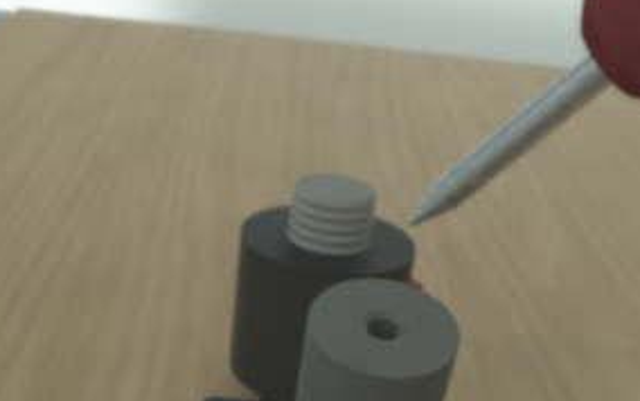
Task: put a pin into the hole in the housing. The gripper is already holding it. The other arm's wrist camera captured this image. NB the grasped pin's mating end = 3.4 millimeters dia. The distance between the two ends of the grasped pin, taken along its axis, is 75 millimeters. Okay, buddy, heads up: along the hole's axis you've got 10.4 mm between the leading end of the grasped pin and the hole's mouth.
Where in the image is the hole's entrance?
(384, 325)

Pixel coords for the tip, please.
(409, 225)

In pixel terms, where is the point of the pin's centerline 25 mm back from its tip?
(608, 62)

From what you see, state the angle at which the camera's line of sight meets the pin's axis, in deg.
62 degrees

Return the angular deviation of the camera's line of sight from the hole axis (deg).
51 degrees

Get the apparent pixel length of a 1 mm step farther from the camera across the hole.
5.9

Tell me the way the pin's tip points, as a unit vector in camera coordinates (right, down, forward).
[-0.63, 0.46, 0.63]

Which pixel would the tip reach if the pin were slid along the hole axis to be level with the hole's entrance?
(392, 304)

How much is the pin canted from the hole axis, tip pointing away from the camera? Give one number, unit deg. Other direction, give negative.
2

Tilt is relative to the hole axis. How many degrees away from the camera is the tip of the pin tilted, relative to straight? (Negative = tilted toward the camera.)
2°

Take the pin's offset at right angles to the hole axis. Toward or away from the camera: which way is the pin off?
Away from the camera

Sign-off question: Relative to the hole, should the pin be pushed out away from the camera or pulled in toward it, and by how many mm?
In toward the camera, 3.9 mm

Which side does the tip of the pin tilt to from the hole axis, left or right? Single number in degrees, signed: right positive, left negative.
-34

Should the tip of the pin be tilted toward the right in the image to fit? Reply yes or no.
yes

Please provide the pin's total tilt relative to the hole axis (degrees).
34 degrees
